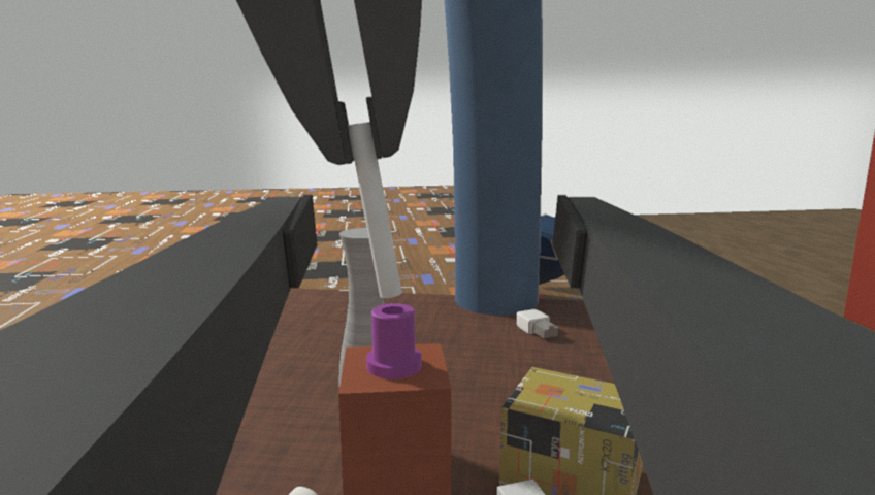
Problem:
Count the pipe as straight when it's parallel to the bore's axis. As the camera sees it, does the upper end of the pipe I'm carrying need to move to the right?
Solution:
Yes

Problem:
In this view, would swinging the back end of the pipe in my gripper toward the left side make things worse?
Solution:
Yes

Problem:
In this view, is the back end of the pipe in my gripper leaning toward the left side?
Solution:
Yes
